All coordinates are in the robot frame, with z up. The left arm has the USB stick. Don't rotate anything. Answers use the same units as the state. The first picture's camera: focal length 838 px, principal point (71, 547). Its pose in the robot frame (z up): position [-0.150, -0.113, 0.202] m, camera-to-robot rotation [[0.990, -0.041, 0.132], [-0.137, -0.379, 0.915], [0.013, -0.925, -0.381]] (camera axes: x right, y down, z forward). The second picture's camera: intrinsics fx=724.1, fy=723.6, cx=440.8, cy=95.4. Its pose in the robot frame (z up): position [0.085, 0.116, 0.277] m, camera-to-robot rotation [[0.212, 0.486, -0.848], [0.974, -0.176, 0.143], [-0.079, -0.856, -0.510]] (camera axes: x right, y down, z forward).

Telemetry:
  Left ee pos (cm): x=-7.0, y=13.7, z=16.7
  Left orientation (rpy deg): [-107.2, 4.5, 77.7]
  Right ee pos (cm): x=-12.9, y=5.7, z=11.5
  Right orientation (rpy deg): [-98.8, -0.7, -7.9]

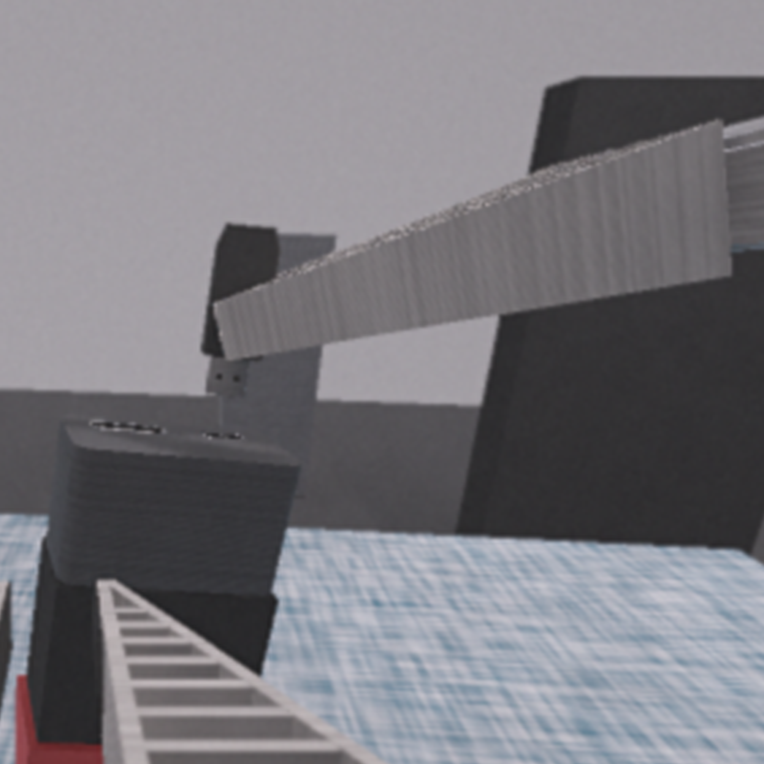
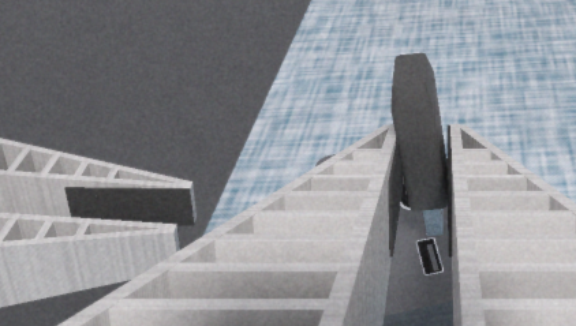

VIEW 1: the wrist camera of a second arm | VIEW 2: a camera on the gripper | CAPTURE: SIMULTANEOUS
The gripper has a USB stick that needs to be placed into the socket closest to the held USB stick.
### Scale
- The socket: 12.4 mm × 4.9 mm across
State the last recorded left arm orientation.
[-107.2, 4.5, 77.7]

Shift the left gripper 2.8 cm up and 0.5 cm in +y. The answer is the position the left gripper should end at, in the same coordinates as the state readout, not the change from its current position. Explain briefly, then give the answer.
Now at x=-7.0, y=13.7, z=16.7
Move by x=0.0, y=0.5, z=2.8
x: -7.0 + 0.0 = -7.0
y: 13.7 + 0.5 = 14.2
z: 16.7 + 2.8 = 19.5
Answer: x=-7.0, y=14.2, z=19.5
